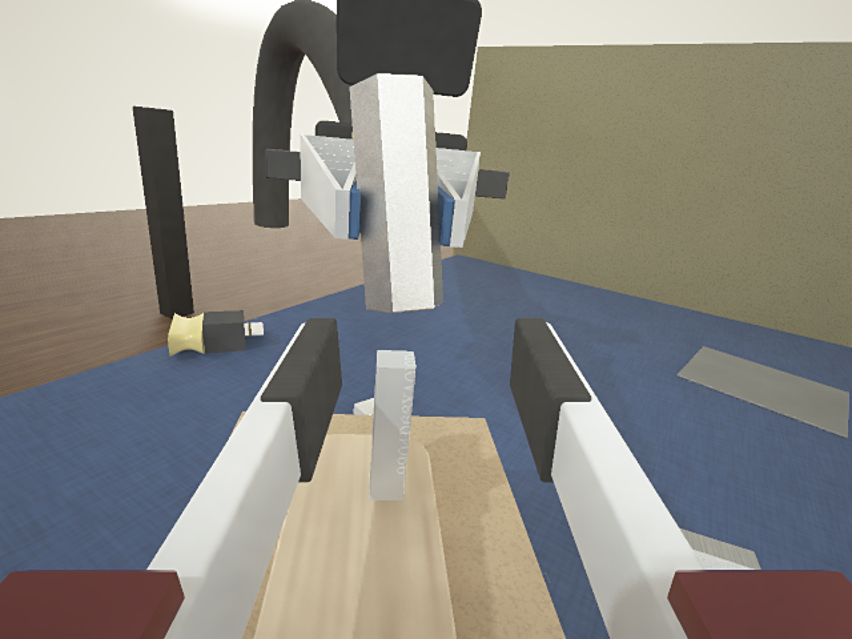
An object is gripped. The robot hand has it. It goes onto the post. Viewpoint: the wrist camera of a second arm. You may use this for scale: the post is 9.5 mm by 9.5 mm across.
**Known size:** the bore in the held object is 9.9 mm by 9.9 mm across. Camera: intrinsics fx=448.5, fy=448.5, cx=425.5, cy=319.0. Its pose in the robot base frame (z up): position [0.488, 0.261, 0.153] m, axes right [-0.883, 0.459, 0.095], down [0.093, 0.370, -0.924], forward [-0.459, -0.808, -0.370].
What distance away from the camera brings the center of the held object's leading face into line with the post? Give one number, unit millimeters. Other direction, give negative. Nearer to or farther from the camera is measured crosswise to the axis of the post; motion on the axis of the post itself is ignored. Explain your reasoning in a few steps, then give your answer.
Lower end at (405, 306), post at (396, 359)
Gap along the axis ≈ 13.2 mm
Pushed straight on, it lands at (401, 355)
Its miss has a component of 4.0 px away from the camera
Scale that way ≈ 1.79 px/mm
Offset = 4.0 / 1.79 = 2.2 mm
Final answer: -2.2
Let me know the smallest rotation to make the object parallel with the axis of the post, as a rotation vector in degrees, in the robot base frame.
[-15, -1, 0]
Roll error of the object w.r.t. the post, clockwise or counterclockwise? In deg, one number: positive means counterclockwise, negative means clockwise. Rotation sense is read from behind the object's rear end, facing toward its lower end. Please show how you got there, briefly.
Across its lower end, its midline runs from (373, 307) to (439, 306)
Matched to the post, that would run from (371, 309) to (439, 304)
So it's rolled about 20° clockwise
Final answer: -20
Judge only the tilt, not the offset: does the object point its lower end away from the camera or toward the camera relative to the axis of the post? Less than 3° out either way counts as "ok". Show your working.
If it were straight, the object would be seen about 70° from end-on
It's seen about 83° from end-on
Its rear end leans 83 - 70 = 13° away from the camera, so its lower end points toward the camera
Final answer: Toward
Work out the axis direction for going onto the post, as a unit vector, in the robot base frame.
[0.00, 0.00, -1.00]
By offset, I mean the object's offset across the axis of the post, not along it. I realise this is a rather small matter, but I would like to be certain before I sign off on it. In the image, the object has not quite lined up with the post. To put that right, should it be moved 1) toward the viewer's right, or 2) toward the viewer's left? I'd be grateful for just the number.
2
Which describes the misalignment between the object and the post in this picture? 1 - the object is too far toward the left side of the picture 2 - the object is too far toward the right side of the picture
2
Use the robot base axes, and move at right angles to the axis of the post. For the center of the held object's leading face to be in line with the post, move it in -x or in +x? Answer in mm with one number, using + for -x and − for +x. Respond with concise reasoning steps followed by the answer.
Move right ≈ -1.3 mm, along [-0.90, 0.44, 0.00]
Move away from the camera ≈ -2.2 mm, along [-0.44, -0.90, 0.00]
x: -1.3 × -0.9 + -2.2 × -0.44 = 2.1 mm
Final answer: -2.1
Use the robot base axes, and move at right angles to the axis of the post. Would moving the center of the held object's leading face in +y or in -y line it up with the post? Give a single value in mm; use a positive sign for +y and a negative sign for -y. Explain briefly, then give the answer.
Move right ≈ -1.3 mm, along [-0.90, 0.44, 0.00]
Move away from the camera ≈ -2.2 mm, along [-0.44, -0.90, 0.00]
y: -1.3 × 0.44 + -2.2 × -0.9 = 1.4 mm
Final answer: 1.4
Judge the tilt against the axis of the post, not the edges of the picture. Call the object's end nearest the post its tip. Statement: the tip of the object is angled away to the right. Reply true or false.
true
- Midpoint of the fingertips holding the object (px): (401, 219)
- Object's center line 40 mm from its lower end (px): (395, 135)
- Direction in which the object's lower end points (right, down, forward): [0.05, 0.99, 0.15]
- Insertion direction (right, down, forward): [-0.09, 0.92, 0.37]
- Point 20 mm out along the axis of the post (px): (402, 282)
